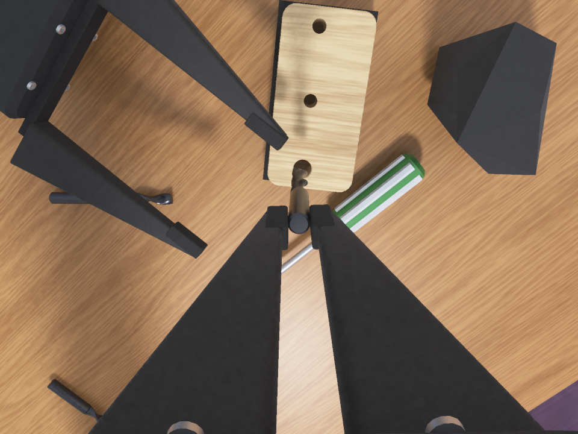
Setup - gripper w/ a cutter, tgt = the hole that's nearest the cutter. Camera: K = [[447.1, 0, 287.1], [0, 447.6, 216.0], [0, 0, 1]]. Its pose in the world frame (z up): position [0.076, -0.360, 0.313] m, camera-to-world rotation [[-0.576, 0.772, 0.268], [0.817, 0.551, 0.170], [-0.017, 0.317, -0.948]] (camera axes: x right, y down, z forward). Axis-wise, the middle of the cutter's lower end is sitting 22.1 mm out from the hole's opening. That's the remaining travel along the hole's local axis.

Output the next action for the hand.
Shift the cutter 1.8 mm to the right and 3.0 mm toward the bottom of the picture. Then push it straight in.
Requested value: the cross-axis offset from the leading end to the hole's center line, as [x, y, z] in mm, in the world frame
[1.4, 3.2, 0.0]
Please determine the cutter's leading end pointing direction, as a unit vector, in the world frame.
[-0.01, 0.01, -1.00]
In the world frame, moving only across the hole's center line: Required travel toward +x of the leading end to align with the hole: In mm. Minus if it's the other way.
1.4
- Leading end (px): (299, 171)
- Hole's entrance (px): (302, 168)
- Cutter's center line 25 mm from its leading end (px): (299, 182)
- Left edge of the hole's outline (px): (293, 168)
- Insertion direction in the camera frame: [0.02, -0.32, 0.95]
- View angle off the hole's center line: 12 degrees
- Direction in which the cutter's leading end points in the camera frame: [0.03, -0.32, 0.95]
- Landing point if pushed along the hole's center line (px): (299, 163)
